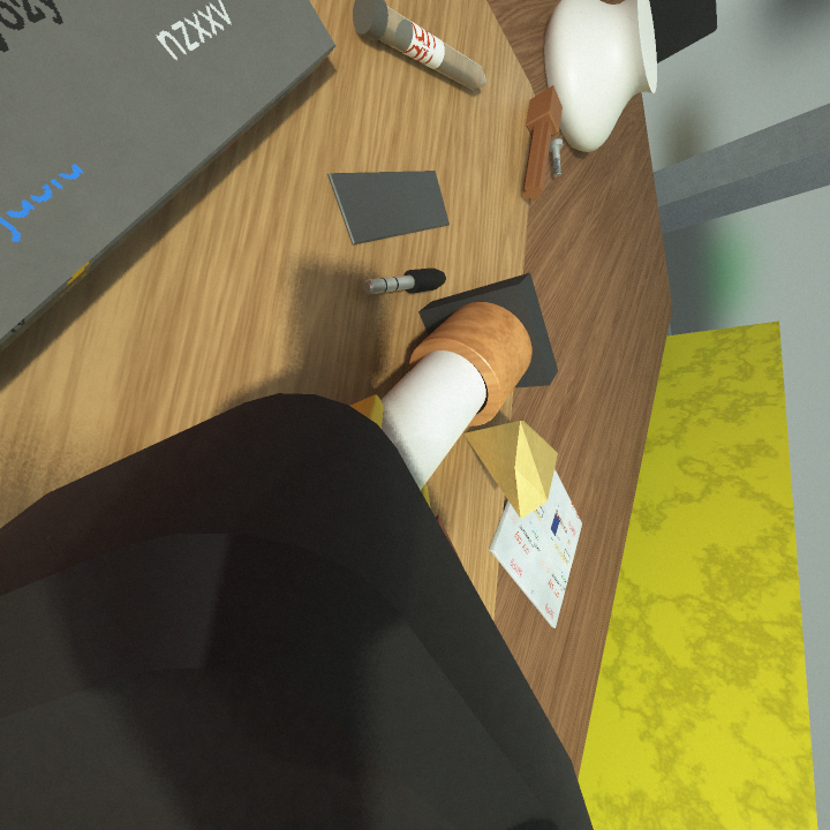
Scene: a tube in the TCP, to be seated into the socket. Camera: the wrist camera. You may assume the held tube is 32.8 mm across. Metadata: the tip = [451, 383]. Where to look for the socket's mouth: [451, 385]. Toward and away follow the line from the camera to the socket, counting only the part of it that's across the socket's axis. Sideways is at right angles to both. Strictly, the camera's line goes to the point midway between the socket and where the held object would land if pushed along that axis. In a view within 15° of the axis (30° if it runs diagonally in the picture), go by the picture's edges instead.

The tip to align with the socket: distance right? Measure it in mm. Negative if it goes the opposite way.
+1
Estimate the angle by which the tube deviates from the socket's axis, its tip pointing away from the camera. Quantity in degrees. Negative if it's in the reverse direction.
0
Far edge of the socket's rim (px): [435, 404]
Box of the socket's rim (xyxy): [419, 351, 488, 416]
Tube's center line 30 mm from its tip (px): [414, 426]
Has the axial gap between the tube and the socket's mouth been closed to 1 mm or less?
Yes
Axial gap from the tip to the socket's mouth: 0 mm
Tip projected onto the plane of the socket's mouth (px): [451, 383]
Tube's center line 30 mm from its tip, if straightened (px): [413, 425]
